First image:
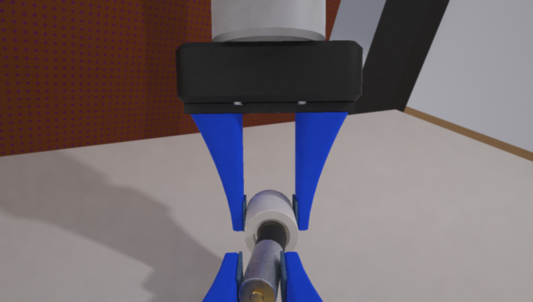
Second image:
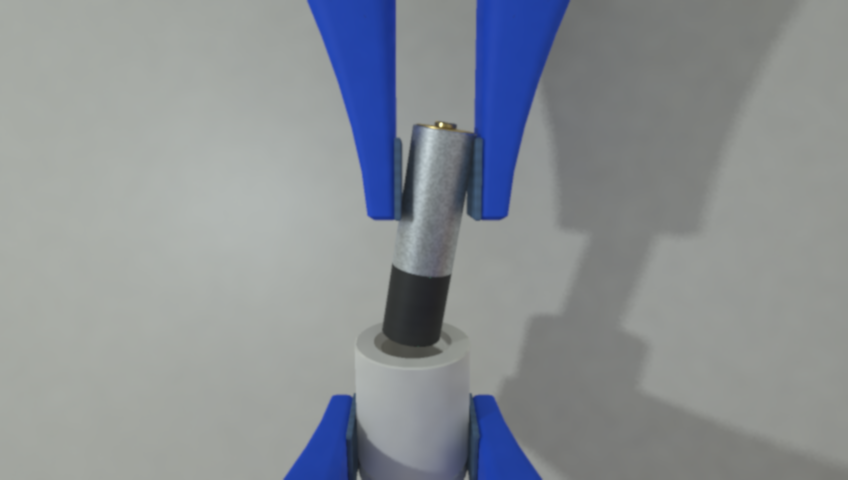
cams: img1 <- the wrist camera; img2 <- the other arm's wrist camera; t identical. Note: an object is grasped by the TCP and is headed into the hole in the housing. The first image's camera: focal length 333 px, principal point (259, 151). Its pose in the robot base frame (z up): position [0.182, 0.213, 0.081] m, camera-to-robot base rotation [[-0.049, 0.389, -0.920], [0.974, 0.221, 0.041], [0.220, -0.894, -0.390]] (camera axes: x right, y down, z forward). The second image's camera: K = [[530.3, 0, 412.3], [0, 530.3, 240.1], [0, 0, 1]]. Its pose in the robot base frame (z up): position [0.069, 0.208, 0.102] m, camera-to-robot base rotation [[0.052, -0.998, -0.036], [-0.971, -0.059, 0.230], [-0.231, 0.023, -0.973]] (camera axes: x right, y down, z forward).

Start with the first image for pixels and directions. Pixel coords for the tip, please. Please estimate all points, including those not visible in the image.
(272, 237)
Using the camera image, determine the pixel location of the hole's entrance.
(271, 236)
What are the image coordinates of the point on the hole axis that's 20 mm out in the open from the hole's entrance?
(273, 255)
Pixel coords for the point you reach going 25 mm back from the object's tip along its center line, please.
(266, 262)
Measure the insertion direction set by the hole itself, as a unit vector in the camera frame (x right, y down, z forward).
[0.00, -0.18, 0.98]
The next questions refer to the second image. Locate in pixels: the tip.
(410, 334)
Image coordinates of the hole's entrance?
(412, 340)
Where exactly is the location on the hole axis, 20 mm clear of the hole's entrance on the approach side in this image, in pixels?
(412, 262)
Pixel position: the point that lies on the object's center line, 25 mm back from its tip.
(427, 236)
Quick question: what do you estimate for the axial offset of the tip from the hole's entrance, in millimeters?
2 mm
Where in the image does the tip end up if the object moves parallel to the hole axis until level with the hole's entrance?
(410, 340)
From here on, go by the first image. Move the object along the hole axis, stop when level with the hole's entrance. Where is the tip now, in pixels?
(272, 236)
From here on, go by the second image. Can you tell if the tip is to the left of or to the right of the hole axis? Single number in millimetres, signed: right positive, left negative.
0
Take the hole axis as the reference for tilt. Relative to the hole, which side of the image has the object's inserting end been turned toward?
Left
